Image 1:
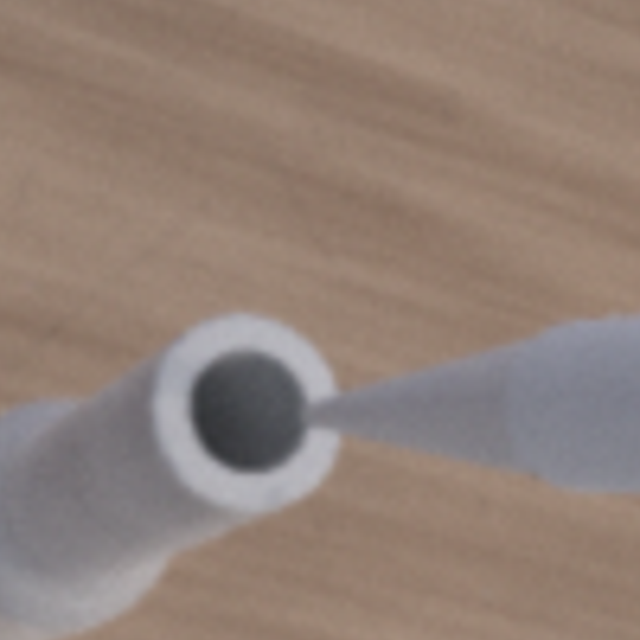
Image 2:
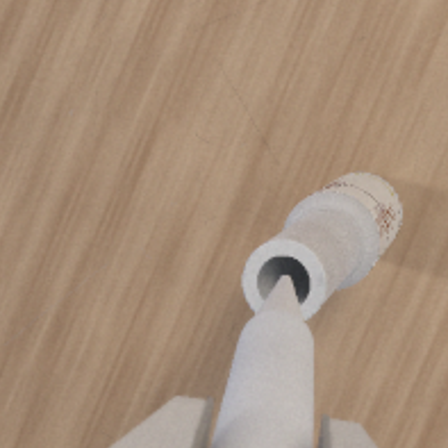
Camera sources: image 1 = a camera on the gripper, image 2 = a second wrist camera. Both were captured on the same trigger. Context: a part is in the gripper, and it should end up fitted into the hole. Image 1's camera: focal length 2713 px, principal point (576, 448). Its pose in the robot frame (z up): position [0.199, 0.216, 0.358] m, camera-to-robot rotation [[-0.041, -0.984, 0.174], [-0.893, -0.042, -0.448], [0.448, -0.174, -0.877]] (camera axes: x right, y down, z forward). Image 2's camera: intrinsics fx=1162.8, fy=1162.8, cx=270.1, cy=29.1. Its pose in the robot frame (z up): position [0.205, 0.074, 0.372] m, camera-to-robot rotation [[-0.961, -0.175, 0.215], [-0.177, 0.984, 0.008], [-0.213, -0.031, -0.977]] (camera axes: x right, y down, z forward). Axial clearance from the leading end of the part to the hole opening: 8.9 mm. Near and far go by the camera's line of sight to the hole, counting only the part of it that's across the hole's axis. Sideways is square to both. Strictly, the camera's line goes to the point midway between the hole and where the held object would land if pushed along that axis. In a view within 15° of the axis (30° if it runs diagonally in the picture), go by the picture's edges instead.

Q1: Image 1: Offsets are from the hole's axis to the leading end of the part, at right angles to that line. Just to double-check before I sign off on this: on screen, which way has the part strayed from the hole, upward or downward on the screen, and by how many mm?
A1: Downward, 3 mm
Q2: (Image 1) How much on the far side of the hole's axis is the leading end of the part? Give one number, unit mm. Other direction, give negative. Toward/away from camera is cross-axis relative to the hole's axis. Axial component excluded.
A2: 1
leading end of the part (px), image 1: (312, 414)
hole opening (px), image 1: (249, 411)
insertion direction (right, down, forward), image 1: [-0.45, 0.17, 0.88]
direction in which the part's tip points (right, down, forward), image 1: [-0.46, 0.00, 0.89]
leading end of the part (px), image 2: (285, 280)
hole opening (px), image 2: (283, 283)
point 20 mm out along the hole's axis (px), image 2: (263, 301)
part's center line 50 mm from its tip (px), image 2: (276, 342)
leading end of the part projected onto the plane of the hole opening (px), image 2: (293, 272)
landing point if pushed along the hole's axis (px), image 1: (277, 432)
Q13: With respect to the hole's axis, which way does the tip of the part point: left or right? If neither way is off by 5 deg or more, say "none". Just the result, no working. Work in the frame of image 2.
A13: left
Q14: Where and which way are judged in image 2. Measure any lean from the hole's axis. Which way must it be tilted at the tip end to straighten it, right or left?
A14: right
